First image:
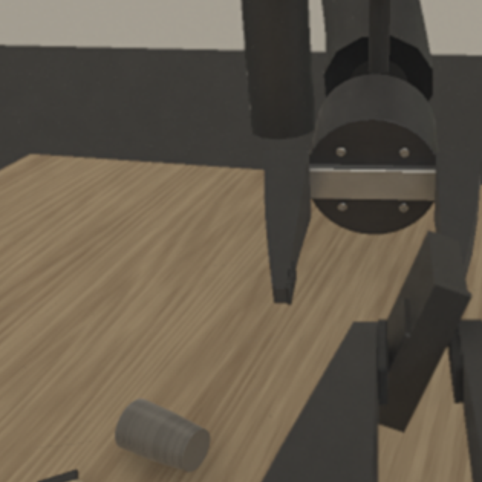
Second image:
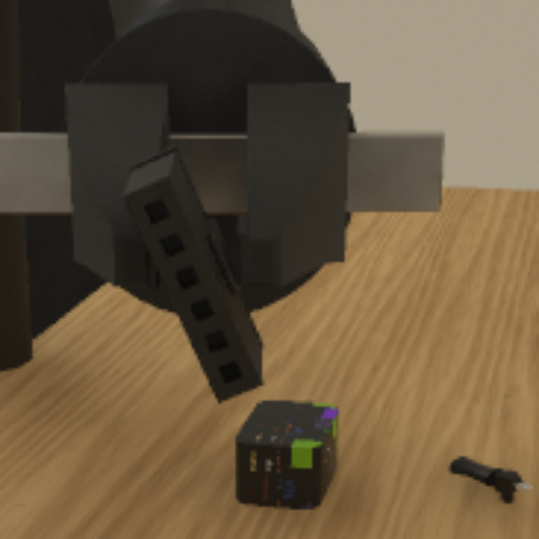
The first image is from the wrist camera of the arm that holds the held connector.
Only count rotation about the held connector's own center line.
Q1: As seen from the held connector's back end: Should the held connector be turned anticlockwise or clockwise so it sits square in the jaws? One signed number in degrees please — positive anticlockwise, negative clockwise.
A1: 23.4

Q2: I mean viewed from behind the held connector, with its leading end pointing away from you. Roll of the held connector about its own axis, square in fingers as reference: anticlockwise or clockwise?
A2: clockwise

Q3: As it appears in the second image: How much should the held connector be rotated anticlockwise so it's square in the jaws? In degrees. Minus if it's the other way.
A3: -23.4
